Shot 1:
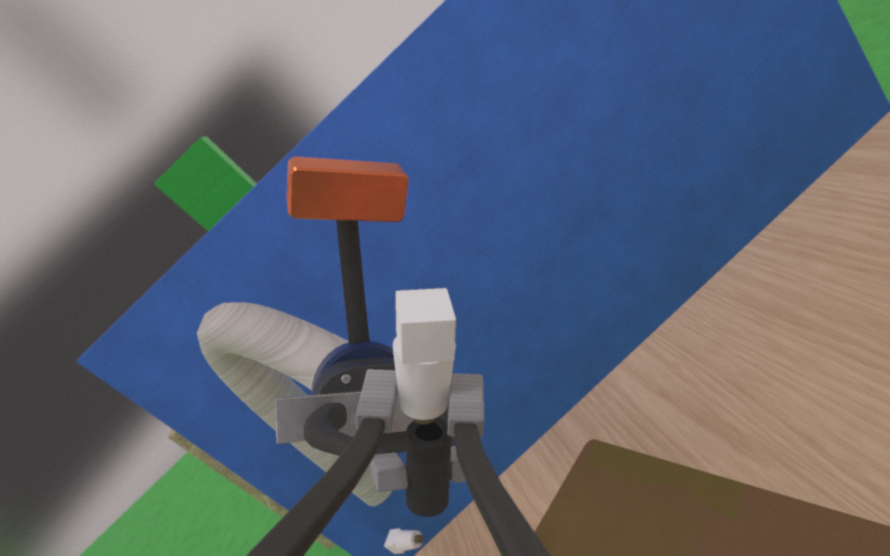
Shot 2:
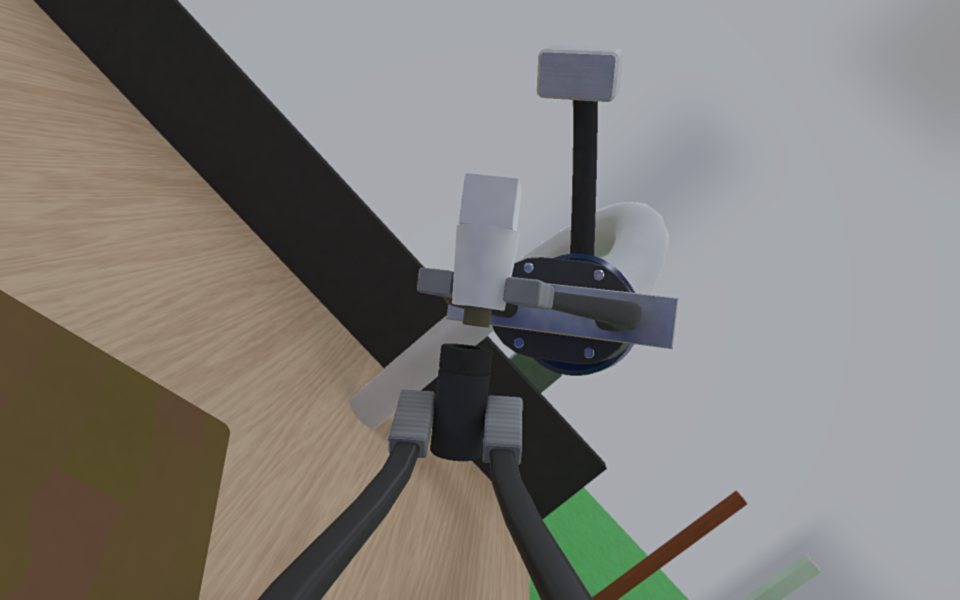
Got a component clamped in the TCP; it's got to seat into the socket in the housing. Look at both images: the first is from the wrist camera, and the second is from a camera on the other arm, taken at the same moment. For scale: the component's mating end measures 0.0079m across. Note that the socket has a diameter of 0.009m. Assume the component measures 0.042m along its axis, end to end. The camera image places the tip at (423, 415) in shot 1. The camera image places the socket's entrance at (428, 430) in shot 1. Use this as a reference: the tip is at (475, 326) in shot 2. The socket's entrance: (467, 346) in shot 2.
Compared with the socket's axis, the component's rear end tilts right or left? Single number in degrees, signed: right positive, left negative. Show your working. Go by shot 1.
Tip at (423, 415)
30 mm back along its center line: (424, 339)
If it were straight, that would be at (425, 335)
The difference has a component of 0.6 px left
At about 3.38 px/mm, that's 0.6 / 3.38 = 0.2 mm
Its rear end leans asin(0.2 / 30) = 0° that way
Answer: 0
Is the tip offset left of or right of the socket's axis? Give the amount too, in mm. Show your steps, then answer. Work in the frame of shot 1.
Tip at (423, 415), socket at (428, 430)
Gap along the axis ≈ 6.3 mm
Pushed straight in, it lands at (423, 431)
Its miss has a component of 5.7 px left
Scale that way ≈ 3.08 px/mm
Offset = 5.7 / 3.08 = 1.9 mm
Answer: Left, 1.9 mm
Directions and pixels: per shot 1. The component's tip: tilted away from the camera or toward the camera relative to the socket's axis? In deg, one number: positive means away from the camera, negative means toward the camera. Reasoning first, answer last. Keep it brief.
Tip at (423, 415)
30 mm back along its center line: (424, 339)
If it were straight, that would be at (425, 335)
The difference has a component of 3.1 px toward the camera
At about 1.8 px/mm, that's 3.1 / 1.8 = 1.7 mm
Its rear end leans asin(1.7 / 30) = 3° that way, so its tip points away from the camera
Answer: 3
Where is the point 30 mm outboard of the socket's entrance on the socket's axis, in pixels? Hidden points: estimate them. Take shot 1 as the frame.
(430, 353)
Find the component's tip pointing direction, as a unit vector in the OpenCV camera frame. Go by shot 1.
[-0.03, 0.87, 0.49]
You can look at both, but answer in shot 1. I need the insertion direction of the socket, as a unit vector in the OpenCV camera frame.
[-0.03, 0.90, 0.44]
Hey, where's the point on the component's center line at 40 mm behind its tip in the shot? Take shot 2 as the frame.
(493, 189)
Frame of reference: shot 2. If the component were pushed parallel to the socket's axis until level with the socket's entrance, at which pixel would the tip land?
(473, 347)
